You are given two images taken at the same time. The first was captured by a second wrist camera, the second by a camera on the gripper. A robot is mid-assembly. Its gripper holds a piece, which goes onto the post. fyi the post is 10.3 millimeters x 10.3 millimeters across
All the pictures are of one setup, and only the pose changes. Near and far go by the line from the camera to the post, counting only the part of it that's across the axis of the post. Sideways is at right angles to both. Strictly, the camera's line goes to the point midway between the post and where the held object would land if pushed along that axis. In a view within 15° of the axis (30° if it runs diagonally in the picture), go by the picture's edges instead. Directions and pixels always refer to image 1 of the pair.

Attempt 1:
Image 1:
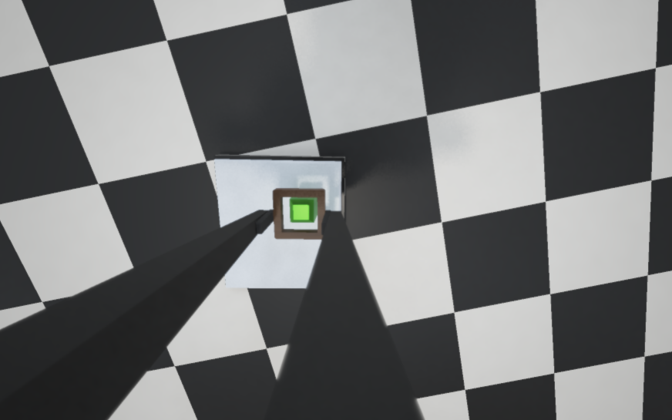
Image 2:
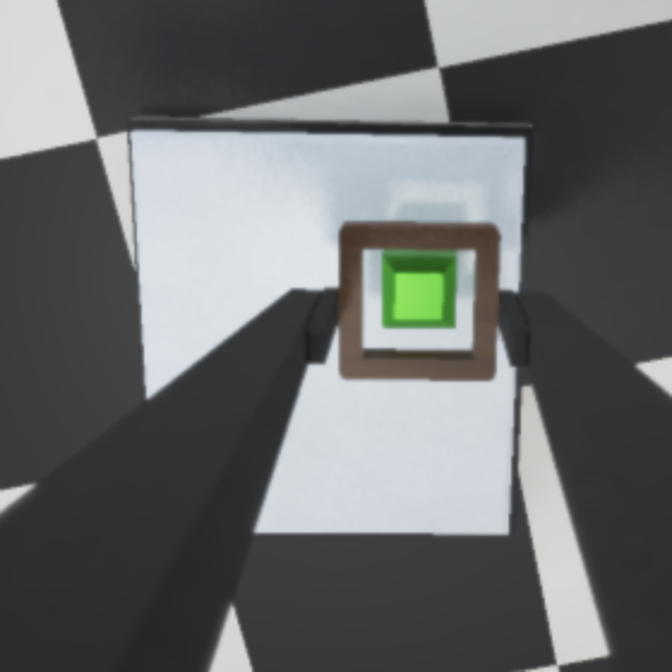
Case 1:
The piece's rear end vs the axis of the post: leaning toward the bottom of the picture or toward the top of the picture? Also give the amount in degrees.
0 degrees
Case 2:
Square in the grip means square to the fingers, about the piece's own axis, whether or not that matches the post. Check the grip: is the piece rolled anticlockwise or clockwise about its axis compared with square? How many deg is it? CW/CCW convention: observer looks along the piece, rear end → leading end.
0 degrees
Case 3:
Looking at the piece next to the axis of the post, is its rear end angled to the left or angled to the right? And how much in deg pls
0 degrees
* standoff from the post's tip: 0.1 mm

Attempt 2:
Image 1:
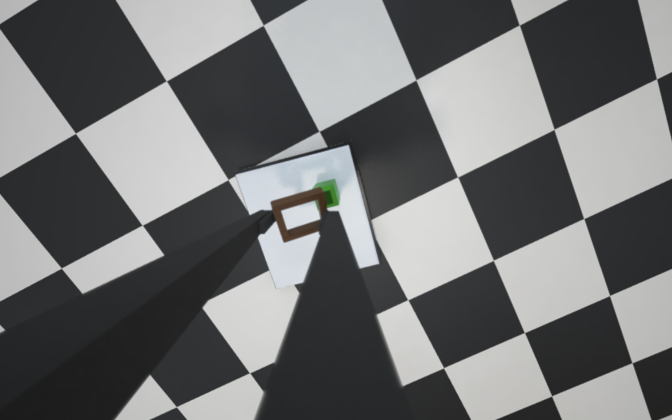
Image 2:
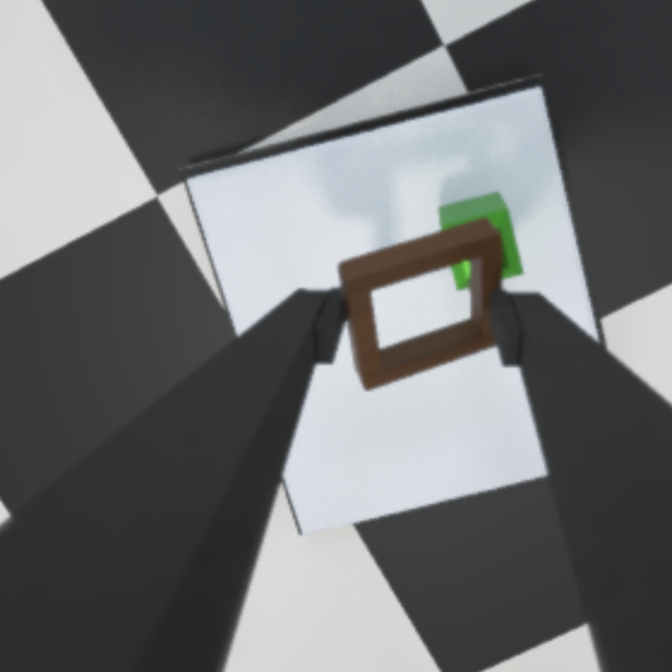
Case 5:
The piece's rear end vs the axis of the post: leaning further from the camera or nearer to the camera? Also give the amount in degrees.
13 degrees further
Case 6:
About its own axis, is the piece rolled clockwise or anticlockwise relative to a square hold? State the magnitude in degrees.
5 degrees anticlockwise
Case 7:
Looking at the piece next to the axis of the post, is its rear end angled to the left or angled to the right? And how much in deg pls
32 degrees right
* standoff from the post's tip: 9.6 mm

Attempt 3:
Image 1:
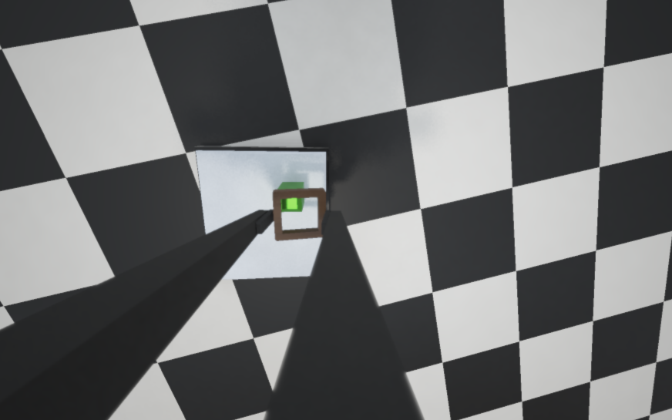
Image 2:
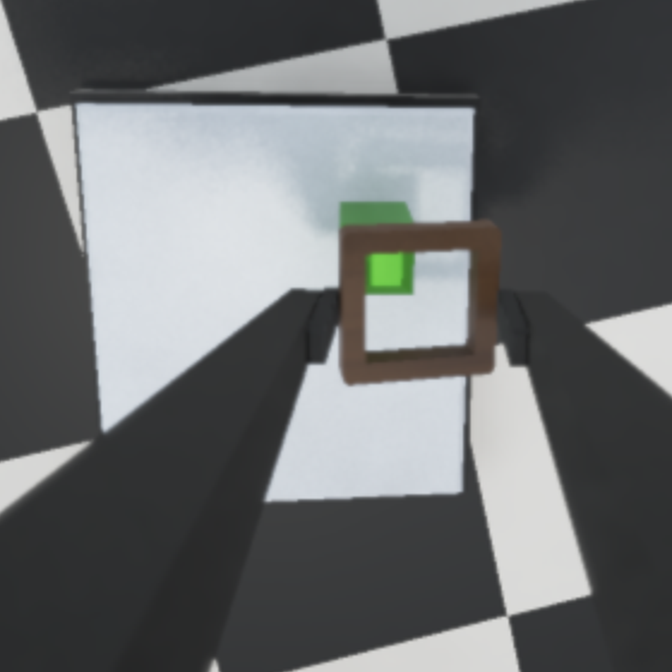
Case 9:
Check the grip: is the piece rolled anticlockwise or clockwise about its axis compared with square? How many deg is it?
0 degrees
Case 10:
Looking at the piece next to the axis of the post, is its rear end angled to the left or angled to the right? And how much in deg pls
8 degrees right
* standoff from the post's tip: 4.6 mm

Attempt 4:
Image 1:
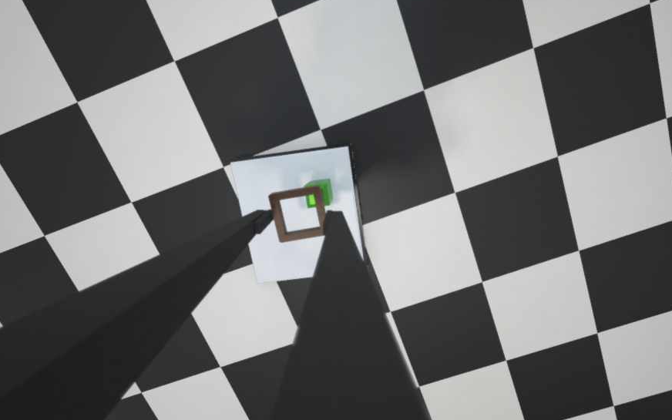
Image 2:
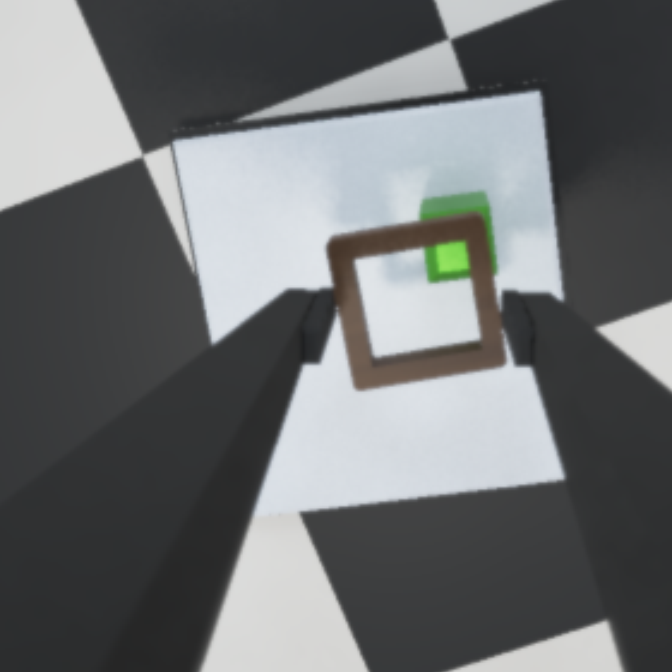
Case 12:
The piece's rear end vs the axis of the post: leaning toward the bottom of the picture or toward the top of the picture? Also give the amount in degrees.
1 degree down
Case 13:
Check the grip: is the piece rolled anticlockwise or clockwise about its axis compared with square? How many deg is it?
11 degrees anticlockwise
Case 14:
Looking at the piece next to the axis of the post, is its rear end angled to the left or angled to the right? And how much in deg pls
2 degrees right
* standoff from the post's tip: 7.2 mm

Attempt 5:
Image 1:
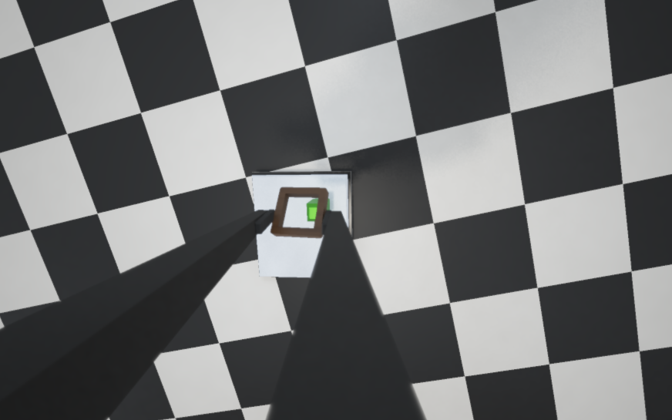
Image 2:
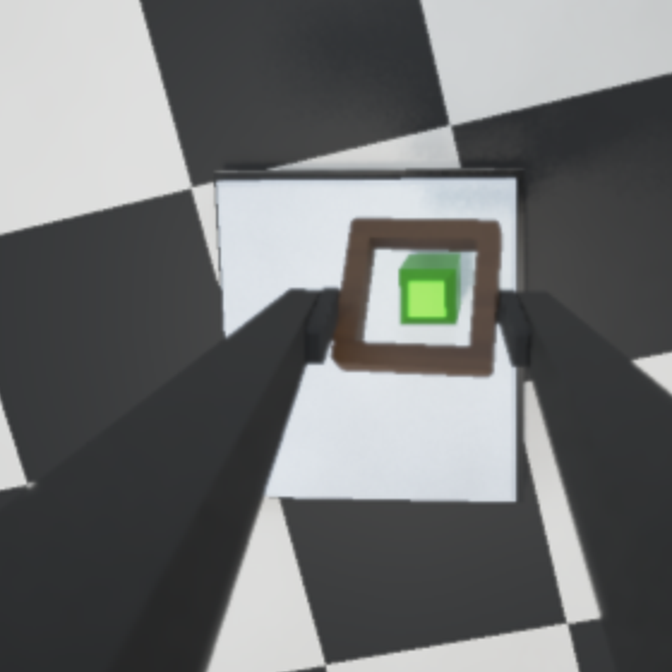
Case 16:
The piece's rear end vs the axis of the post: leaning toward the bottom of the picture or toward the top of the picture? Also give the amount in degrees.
34 degrees up
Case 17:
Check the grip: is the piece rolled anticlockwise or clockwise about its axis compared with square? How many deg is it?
5 degrees clockwise
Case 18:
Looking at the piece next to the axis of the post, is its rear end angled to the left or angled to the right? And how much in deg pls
5 degrees left
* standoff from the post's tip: 34.8 mm

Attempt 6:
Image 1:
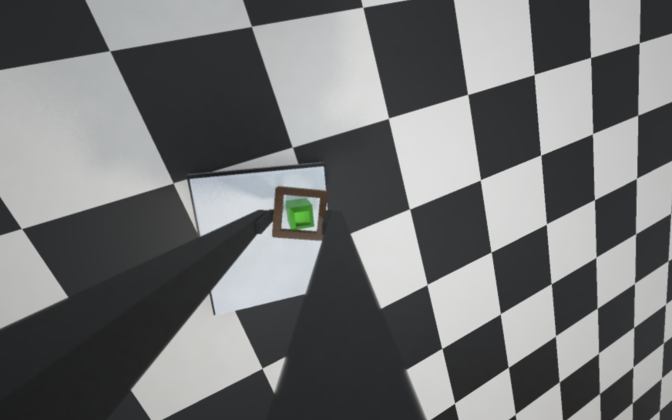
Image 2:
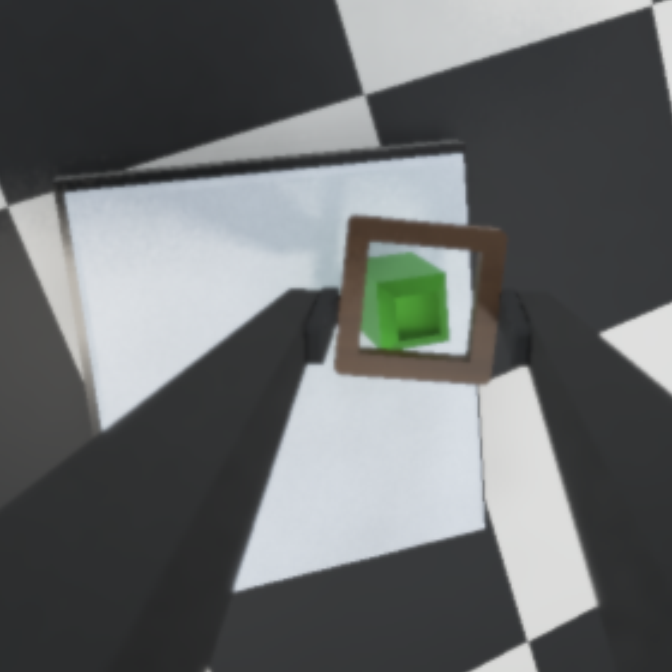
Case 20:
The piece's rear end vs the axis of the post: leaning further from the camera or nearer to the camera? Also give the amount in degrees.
9 degrees nearer
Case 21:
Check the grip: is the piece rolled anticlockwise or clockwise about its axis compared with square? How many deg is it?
5 degrees clockwise
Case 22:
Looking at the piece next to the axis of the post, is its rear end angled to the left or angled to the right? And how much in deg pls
10 degrees left
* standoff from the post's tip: 3.4 mm
